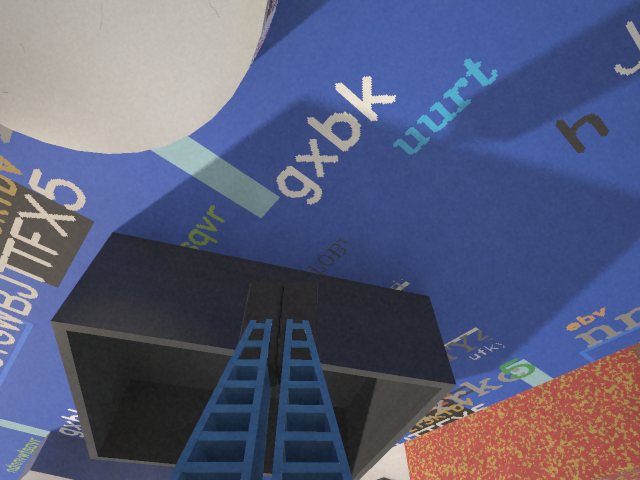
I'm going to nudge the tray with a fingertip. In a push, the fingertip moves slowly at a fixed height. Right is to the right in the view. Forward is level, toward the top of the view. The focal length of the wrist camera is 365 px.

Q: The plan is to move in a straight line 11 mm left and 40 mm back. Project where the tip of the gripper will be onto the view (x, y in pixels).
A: (262, 361)

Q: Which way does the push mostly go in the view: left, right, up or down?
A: down

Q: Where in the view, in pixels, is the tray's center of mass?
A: (256, 367)

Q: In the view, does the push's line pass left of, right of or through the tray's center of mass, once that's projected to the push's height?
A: Through it

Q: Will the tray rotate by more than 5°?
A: No

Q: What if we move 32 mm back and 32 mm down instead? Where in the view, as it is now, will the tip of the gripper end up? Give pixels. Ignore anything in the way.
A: (293, 289)

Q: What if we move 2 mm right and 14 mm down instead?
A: (291, 266)
